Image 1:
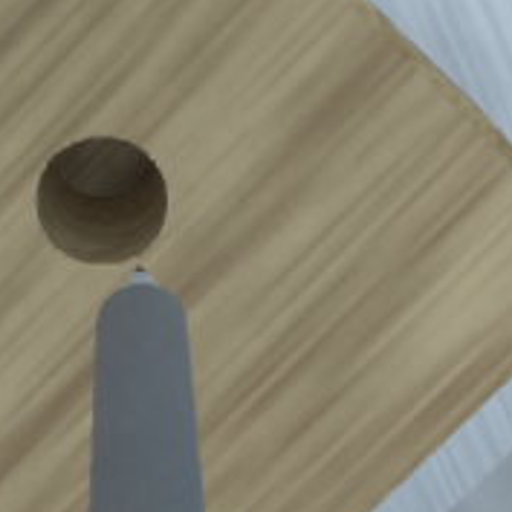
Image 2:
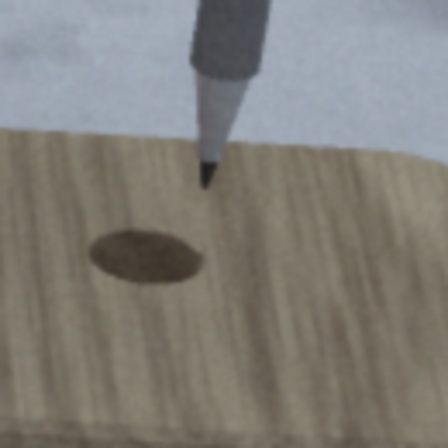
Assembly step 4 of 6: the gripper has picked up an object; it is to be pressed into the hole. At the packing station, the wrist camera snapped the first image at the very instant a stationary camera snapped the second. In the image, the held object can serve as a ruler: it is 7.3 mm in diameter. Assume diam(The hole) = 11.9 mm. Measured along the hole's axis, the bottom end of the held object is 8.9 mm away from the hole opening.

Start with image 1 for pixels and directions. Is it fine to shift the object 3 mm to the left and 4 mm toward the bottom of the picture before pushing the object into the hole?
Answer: Not yet. That move goes the wrong way. Tilt the object's back end 2° toward the top of the picture, pivoting on its leading end. Move the object 3 mm to the left and 4 mm toward the top of the picture. Then push it straight in.

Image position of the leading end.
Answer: [139, 270]

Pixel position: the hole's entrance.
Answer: [101, 202]

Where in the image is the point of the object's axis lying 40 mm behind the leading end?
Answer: [145, 449]

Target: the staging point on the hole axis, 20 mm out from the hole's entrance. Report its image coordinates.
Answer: [99, 259]

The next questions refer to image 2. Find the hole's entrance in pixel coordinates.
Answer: [145, 256]

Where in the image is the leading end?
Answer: [204, 188]

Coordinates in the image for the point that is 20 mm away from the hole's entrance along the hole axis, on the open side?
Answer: [165, 89]

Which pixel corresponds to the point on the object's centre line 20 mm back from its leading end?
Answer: [231, 21]

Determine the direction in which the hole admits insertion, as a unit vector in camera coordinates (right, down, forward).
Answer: [-0.02, 0.88, 0.47]

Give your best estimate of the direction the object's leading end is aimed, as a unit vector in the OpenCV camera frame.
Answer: [-0.05, 0.87, 0.50]

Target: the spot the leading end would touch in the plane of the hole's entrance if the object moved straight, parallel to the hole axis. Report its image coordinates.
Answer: [195, 261]

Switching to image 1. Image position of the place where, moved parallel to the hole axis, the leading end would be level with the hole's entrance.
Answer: [139, 244]

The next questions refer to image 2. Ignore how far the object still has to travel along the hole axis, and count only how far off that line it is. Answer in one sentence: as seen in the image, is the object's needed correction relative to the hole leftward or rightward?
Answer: Its needed correction is leftward.

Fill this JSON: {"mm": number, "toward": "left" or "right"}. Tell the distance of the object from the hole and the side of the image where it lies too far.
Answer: {"mm": 5, "toward": "right"}
